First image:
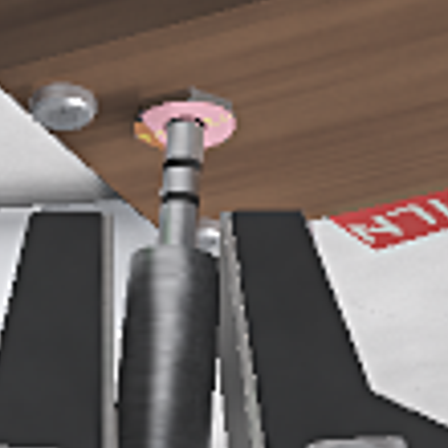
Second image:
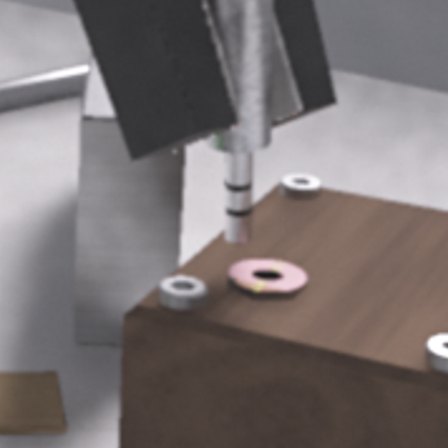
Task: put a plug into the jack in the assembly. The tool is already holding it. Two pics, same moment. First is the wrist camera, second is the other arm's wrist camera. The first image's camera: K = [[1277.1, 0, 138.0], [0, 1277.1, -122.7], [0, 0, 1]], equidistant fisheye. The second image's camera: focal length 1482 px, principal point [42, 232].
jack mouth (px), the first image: [184, 126]
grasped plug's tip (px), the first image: [186, 125]
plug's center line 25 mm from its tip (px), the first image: [166, 381]
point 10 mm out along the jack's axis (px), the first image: [187, 218]
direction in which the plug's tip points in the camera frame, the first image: [0.08, -0.76, 0.64]
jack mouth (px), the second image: [267, 275]
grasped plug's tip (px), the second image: [238, 240]
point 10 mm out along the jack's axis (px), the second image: [273, 202]
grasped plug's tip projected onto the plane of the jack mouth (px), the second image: [237, 261]
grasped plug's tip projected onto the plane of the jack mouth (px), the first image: [185, 98]
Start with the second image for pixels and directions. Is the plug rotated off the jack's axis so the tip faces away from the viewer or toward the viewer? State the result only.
away
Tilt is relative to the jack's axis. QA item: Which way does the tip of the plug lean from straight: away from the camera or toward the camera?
The tip leans 4° away from the camera.
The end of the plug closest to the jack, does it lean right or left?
It leans right.
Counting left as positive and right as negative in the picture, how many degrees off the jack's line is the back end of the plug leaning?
4°
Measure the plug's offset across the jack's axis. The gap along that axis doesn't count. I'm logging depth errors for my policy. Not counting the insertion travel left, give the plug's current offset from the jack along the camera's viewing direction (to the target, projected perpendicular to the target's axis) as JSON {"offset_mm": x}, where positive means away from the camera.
{"offset_mm": 3.8}
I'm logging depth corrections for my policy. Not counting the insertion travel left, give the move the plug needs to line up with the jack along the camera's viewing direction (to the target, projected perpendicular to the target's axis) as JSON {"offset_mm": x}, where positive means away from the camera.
{"offset_mm": -3.8}
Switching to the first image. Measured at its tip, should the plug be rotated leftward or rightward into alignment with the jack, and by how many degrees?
Leftward, 6°
